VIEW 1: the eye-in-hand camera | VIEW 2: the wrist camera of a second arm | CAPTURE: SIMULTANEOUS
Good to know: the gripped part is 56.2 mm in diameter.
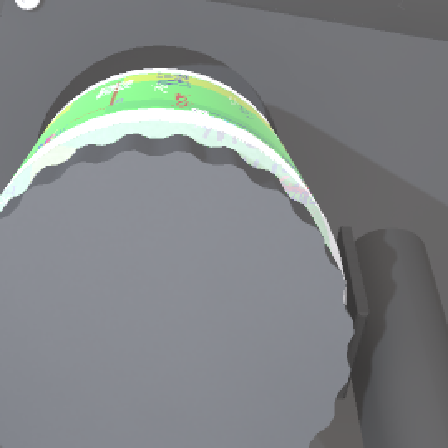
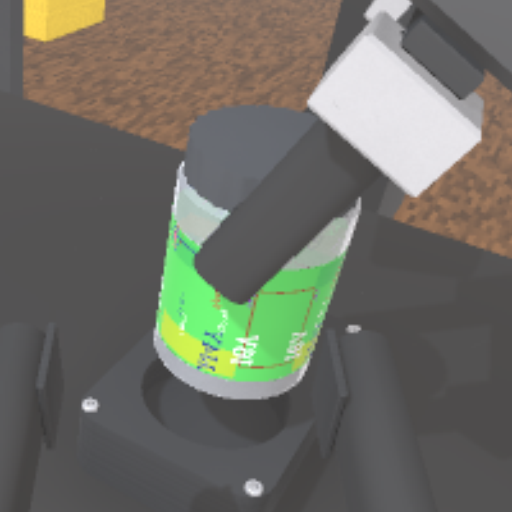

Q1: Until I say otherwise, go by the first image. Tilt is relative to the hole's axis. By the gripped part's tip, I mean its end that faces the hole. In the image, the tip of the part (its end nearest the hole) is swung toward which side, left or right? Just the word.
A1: right
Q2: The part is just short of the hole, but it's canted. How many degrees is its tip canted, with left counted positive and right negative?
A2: -2°
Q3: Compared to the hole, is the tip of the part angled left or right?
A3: Right.
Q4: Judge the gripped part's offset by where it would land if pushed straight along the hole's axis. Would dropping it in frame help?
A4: No
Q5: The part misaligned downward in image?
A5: Yes
